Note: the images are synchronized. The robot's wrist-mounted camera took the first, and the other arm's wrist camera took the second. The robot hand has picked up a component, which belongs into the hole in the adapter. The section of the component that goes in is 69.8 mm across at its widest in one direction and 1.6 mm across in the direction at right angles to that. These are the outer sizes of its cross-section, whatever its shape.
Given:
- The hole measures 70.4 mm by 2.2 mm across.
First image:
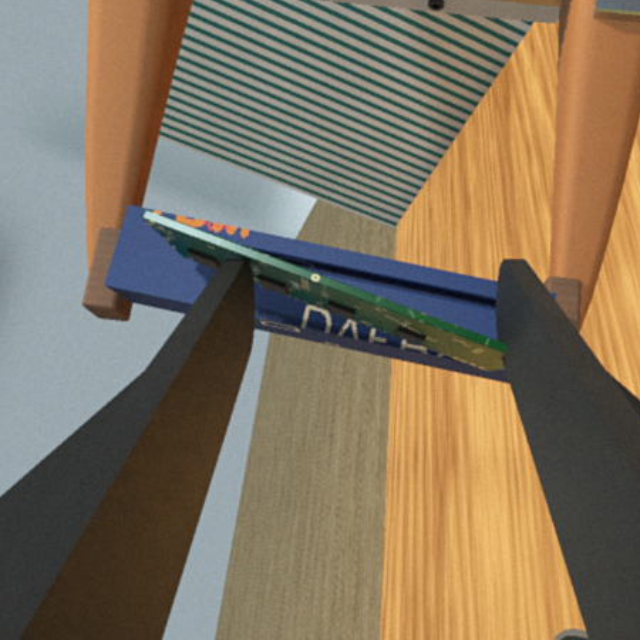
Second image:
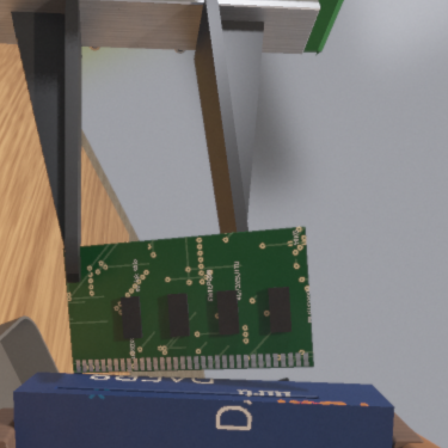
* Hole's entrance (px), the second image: (183,392)
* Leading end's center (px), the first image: (337,311)
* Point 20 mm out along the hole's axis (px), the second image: (184,318)
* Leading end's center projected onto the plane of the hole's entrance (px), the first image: (338,314)
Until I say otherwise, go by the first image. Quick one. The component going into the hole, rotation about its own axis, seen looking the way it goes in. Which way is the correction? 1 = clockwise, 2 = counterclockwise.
2
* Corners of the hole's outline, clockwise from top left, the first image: (202,238), (502,300), (501,310), (199,247)
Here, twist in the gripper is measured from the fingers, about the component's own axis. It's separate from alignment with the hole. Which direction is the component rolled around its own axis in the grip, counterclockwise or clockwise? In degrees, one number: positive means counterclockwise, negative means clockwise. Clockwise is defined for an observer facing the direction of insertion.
-20
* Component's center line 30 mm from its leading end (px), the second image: (179,265)
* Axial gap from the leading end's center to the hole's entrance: 4 mm
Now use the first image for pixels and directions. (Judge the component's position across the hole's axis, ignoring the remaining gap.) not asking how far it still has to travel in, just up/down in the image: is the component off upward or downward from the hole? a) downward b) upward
a
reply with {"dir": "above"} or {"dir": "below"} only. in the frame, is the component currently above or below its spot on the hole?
{"dir": "below"}
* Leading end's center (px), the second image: (187,369)
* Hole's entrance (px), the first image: (349,273)
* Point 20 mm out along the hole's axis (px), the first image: (345,249)
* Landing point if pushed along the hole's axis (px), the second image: (187,381)
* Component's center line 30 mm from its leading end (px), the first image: (339,293)
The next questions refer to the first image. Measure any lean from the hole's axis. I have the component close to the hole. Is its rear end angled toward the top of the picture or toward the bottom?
Bottom
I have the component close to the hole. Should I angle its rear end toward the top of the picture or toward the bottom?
Top
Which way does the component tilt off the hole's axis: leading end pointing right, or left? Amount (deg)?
Left, 4 degrees
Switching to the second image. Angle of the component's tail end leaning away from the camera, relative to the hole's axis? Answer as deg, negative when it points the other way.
4
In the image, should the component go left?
Yes
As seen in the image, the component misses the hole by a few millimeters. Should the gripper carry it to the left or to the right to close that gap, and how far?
To the left, 1 mm
